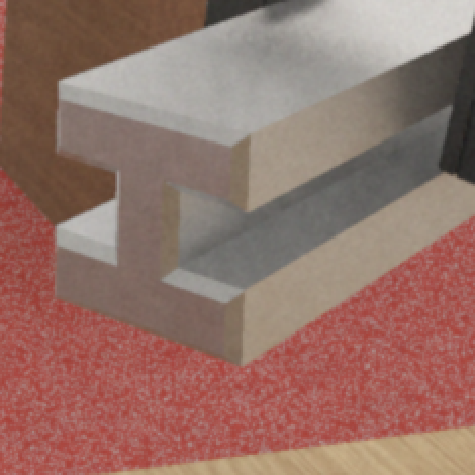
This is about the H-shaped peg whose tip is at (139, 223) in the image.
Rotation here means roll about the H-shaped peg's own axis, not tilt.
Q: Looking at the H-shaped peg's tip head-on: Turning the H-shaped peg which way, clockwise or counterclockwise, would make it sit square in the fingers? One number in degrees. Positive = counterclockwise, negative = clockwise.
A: -6

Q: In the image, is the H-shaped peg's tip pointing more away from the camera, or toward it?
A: Toward

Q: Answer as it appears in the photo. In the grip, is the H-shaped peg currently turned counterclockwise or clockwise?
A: Counterclockwise
